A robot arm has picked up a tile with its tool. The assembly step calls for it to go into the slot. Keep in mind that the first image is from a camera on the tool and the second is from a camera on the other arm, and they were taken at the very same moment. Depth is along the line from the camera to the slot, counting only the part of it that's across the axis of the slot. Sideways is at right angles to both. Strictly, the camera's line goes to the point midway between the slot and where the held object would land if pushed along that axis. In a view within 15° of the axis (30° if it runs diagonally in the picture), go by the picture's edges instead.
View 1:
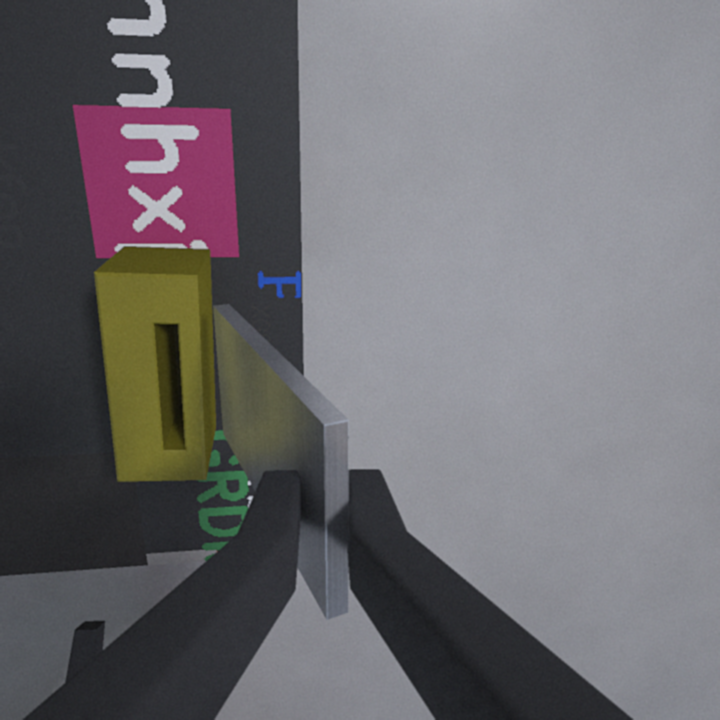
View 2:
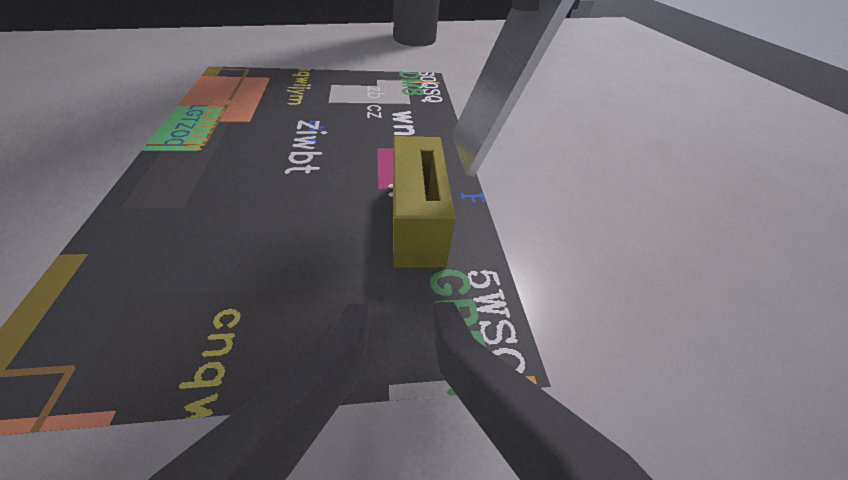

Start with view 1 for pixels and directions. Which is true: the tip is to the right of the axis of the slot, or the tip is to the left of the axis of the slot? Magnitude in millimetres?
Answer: Right, 13.7 mm

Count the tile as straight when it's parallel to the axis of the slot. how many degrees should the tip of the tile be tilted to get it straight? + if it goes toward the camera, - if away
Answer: +9°

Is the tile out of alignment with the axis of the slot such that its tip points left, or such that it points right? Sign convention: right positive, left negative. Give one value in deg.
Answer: -16

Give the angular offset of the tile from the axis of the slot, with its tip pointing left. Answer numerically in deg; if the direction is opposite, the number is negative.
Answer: 16

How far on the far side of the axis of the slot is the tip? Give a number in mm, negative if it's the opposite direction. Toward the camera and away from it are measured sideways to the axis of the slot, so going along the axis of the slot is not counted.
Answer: -13.3

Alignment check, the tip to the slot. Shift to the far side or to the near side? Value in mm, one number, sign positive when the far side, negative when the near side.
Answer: 13.3

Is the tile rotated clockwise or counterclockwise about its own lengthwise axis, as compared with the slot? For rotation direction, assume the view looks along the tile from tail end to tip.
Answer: Counterclockwise

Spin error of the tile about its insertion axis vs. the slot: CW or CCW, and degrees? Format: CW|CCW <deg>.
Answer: CCW 2
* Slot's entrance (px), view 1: [170, 390]
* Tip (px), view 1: [225, 371]
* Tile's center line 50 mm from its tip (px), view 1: [280, 447]
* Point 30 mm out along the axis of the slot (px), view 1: [150, 442]
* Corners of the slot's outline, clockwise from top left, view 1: [153, 324], [177, 324], [185, 450], [163, 451]
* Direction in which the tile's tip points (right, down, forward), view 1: [-0.43, -0.31, 0.85]
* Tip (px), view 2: [461, 154]
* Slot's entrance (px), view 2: [429, 172]
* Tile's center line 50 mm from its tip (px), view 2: [512, 55]
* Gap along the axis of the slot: 5.5 mm
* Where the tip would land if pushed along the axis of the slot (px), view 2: [460, 163]
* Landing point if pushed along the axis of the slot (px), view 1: [227, 363]

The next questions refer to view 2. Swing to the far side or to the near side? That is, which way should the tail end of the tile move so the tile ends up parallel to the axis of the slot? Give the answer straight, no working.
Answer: Near side
